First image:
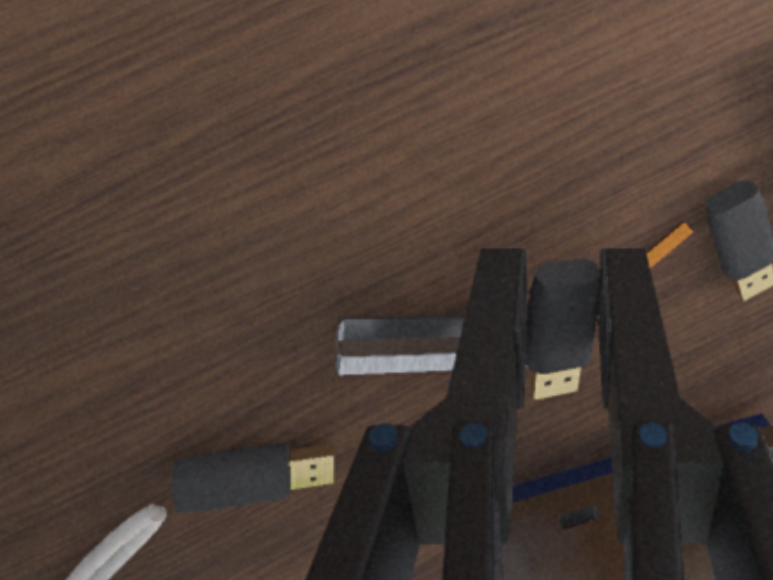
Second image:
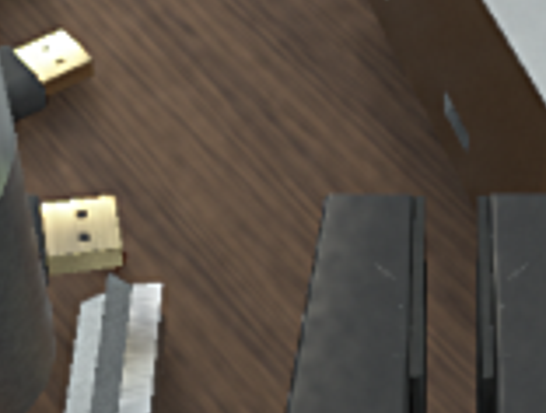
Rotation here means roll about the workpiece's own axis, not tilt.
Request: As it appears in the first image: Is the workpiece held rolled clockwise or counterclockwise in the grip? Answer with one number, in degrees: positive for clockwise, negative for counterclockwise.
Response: -18
